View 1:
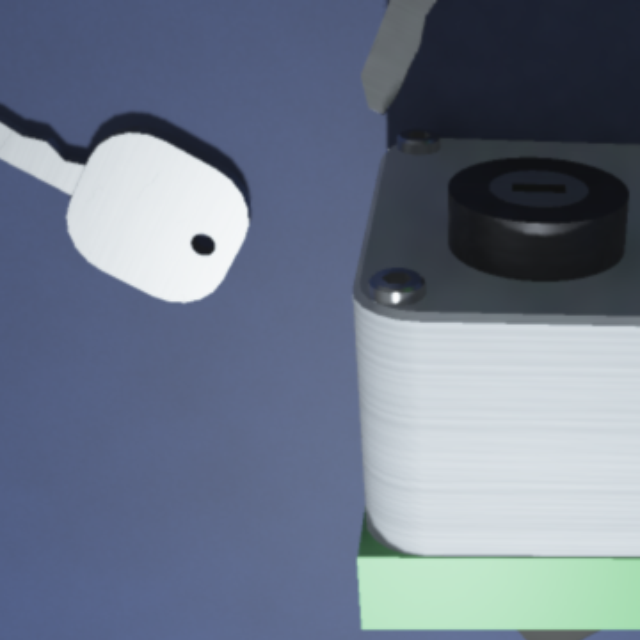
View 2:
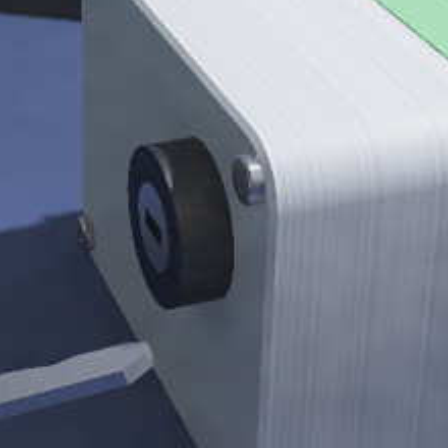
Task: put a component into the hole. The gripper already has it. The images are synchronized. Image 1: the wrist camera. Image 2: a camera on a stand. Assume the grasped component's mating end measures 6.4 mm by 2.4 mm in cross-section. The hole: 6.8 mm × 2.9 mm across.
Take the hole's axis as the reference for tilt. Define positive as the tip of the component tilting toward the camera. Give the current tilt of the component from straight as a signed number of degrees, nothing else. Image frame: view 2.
32
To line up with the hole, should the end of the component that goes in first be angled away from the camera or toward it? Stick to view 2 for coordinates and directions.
away
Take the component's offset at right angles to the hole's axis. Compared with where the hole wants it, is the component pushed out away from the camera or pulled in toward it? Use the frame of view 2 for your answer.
Pulled in
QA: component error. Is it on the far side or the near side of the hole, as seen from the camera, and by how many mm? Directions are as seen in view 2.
Near side, 13.5 mm
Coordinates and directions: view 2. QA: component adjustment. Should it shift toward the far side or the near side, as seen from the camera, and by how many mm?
Far side, 13.5 mm
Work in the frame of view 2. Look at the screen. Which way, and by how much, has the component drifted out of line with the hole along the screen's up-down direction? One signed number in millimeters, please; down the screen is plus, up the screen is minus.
+15.9 mm
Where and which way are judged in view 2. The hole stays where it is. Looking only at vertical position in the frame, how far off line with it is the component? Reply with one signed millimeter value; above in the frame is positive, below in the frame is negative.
-15.9 mm
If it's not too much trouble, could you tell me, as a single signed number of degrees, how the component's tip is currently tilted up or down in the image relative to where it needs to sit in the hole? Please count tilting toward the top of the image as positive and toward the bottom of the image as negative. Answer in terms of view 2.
+4°
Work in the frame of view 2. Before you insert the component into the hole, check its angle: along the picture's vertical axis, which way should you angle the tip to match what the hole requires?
Down
